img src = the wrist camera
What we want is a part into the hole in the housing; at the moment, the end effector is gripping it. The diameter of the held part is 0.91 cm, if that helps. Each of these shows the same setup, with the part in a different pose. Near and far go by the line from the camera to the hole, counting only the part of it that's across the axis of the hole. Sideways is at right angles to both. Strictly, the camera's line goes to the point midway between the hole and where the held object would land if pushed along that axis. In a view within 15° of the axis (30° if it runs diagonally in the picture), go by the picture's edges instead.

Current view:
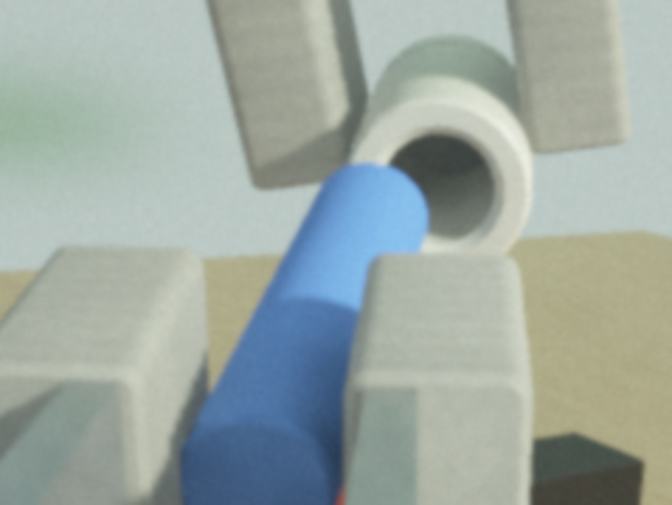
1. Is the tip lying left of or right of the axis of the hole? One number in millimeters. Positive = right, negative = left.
-5
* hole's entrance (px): [437, 192]
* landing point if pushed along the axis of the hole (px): [379, 186]

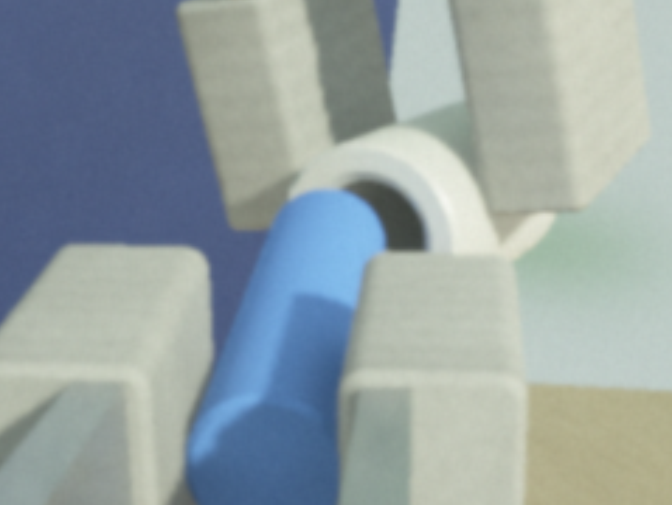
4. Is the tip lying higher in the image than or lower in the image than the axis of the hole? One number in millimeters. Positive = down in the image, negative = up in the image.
-1
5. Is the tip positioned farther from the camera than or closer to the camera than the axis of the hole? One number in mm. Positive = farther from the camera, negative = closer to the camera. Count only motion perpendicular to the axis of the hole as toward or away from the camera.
2
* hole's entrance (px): [367, 240]
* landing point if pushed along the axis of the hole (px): [342, 235]

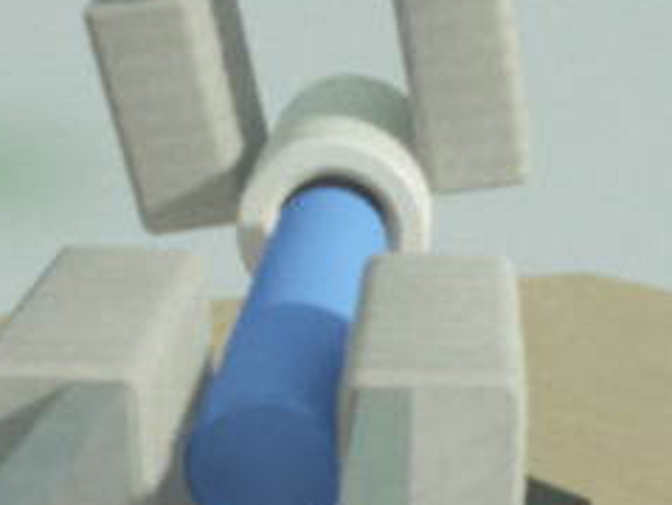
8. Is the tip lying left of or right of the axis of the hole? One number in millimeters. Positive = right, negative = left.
0
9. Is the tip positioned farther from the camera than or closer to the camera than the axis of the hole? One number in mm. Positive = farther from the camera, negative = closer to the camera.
0
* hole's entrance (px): [332, 234]
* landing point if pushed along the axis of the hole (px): [332, 233]

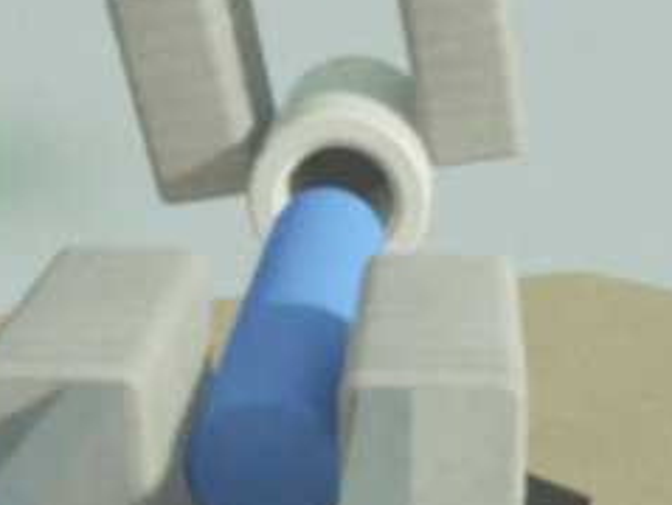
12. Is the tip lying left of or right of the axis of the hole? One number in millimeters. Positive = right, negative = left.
0
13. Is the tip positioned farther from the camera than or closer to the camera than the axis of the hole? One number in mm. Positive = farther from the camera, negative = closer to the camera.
0
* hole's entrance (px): [337, 202]
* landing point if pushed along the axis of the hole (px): [337, 202]

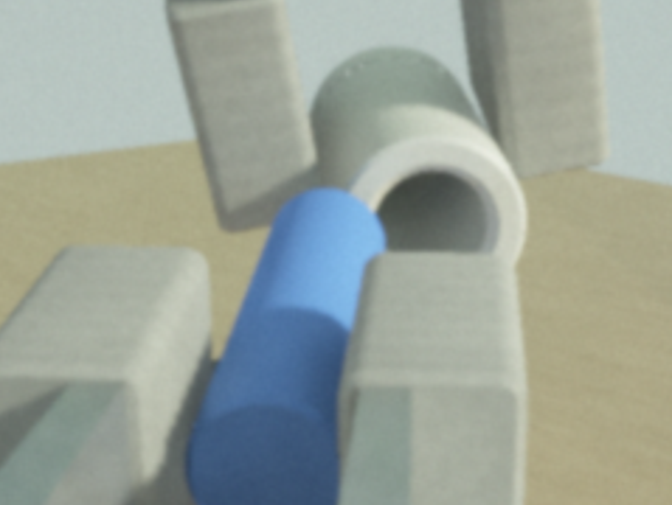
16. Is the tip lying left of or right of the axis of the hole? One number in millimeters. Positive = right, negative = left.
-8
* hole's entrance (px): [431, 230]
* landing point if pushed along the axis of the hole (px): [325, 237]

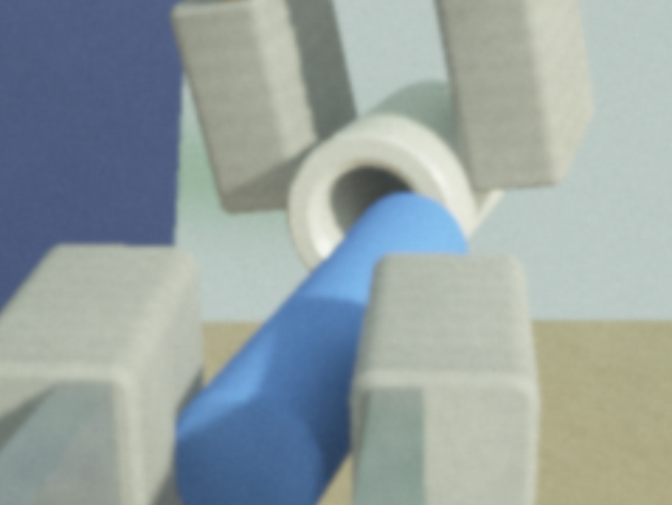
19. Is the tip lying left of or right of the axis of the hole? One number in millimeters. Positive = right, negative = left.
8
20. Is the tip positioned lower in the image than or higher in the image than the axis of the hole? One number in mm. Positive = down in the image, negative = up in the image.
-2
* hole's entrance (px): [369, 220]
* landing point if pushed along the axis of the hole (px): [452, 202]

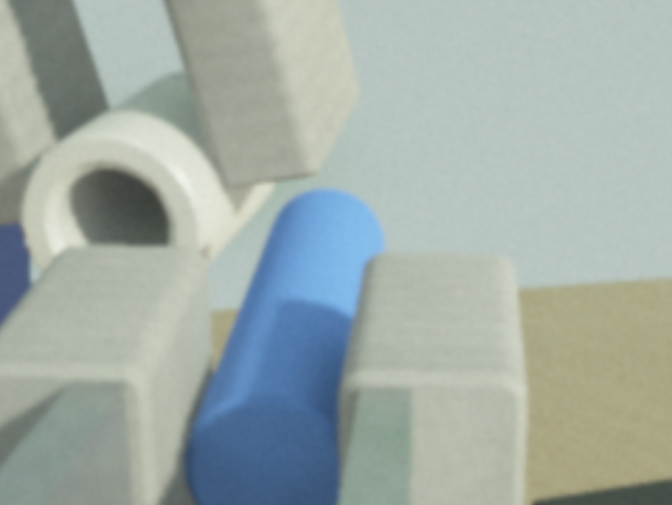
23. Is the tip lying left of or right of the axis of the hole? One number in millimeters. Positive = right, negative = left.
19
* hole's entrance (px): [110, 227]
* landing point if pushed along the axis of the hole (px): [333, 233]

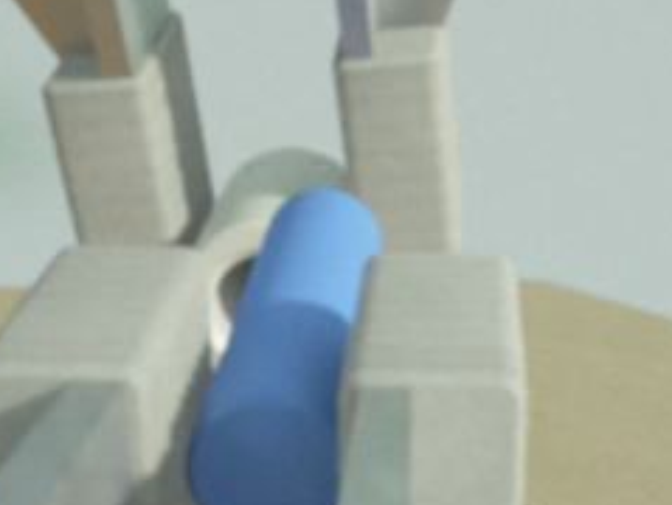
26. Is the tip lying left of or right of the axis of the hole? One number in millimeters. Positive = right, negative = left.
3
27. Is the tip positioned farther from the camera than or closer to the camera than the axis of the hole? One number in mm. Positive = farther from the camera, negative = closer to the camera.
-10
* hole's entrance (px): [267, 310]
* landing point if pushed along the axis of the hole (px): [329, 217]
